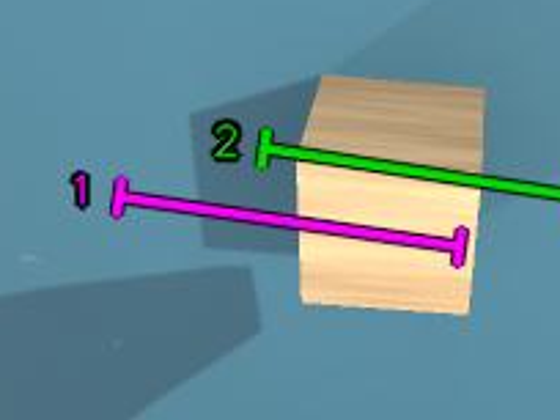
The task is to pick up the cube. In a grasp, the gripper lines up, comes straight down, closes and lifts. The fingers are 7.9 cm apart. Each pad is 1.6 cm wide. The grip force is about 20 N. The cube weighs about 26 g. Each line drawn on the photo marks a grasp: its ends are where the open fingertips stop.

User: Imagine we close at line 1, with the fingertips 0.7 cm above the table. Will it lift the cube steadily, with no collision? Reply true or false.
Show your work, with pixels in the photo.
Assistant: Open fingertips: (119, 196) and (459, 246)
Way in: a finger hits the cube at (465, 313).
Answer: false
